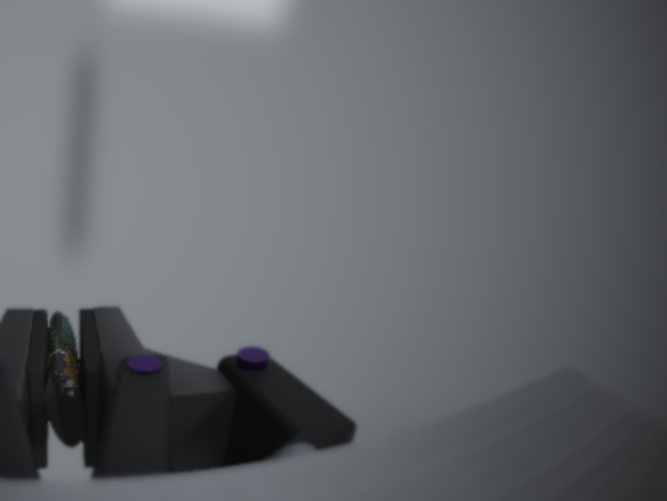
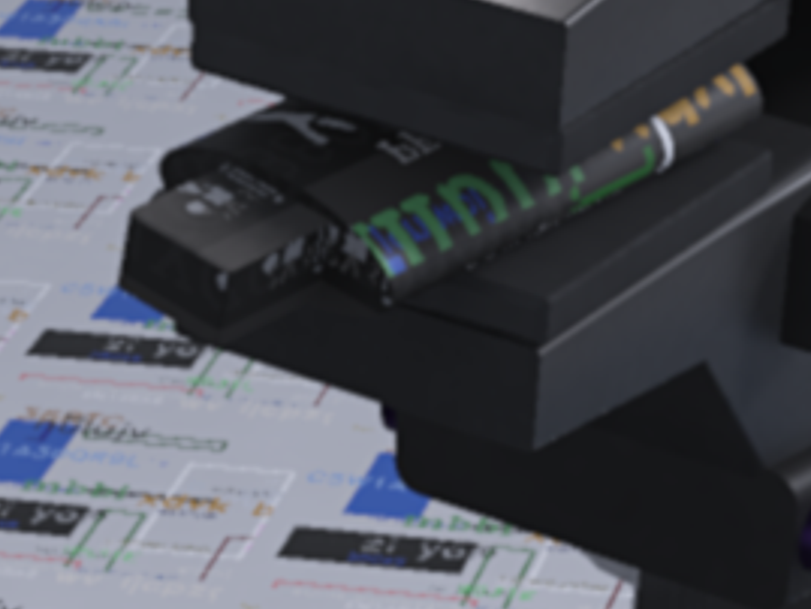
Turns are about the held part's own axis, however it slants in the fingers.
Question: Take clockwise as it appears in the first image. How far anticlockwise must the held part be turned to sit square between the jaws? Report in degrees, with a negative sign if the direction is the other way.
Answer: -9
